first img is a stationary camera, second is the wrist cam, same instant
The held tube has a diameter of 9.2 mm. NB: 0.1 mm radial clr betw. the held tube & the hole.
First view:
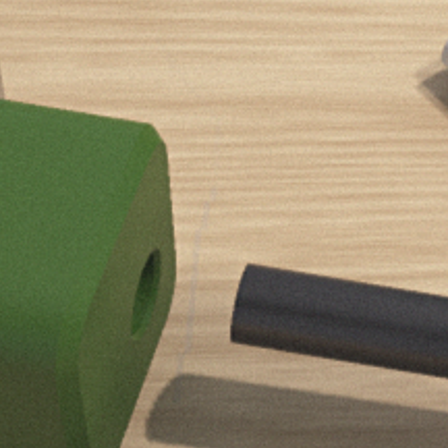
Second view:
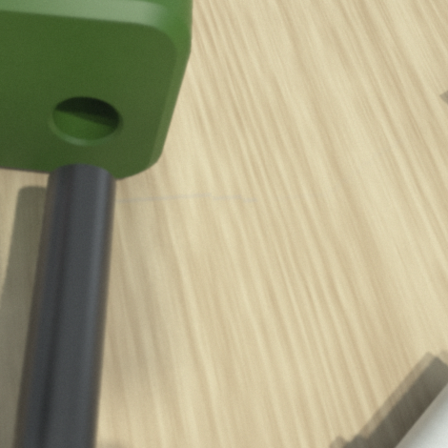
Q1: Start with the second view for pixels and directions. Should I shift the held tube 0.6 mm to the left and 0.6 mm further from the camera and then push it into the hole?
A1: Yes. It's already straight, so go ahead.
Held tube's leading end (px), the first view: (240,302)
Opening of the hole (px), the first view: (146,294)
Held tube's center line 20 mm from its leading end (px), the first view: (412,331)
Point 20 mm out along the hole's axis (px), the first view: (318,322)
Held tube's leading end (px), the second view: (81,183)
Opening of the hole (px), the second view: (85,122)
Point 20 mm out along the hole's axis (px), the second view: (69,245)
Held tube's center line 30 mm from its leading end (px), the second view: (58,408)
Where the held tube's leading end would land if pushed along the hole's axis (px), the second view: (89,120)
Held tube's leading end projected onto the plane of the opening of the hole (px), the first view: (147,287)
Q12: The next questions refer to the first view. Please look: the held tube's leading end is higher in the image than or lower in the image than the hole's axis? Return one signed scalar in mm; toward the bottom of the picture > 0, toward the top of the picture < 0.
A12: -0.8
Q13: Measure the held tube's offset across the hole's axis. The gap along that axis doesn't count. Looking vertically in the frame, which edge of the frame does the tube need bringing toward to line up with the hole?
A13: The bottom edge
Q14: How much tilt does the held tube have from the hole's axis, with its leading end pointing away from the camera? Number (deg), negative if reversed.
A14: -1
